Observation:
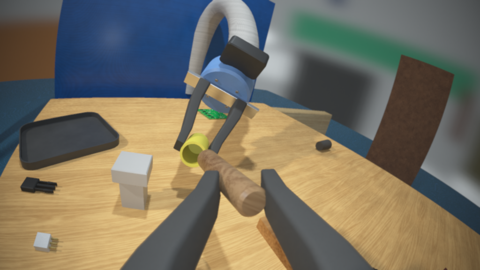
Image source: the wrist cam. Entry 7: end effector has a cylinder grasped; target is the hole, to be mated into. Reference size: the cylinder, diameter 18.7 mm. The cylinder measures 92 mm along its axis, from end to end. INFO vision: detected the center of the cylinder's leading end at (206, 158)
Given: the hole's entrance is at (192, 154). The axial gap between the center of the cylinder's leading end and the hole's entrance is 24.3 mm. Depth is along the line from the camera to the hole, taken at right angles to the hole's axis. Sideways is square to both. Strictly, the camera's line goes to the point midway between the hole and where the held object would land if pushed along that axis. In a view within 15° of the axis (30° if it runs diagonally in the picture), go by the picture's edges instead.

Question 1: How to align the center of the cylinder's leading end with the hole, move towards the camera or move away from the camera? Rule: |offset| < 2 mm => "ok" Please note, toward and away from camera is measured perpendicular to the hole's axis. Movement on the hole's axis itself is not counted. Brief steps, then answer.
Tip at (206, 158), hole at (192, 154)
Gap along the axis ≈ 24.3 mm
Pushed straight in, it lands at (208, 151)
Its miss has a component of 7.7 px towards the camera
Scale that way ≈ 0.92 px/mm
Offset = 7.7 / 0.92 = 8.4 mm
=> Away

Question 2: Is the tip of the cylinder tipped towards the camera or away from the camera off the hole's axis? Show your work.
Tip at (206, 158)
50 mm back along its center line: (226, 177)
If it were straight, that would be at (202, 180)
The difference has a component of 8.5 px towards the camera
At about 1.32 px/mm, that's 8.5 / 1.32 = 6.4 mm
Its tail end leans asin(6.4 / 50) = 7° that way, so its tip points away from the camera
=> Away

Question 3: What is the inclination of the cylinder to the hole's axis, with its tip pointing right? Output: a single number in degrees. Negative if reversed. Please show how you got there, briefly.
Tip at (206, 158)
50 mm back along its center line: (226, 177)
If it were straight, that would be at (202, 180)
The difference has a component of 22.0 px right
At about 1.43 px/mm, that's 22.0 / 1.43 = 15.4 mm
Its tail end leans asin(15.4 / 50) = 18° that way, so its tip points left
=> -18
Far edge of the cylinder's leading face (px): (204, 166)
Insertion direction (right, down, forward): [-0.09, -0.18, 0.98]
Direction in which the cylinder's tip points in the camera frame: [-0.42, -0.16, 0.89]
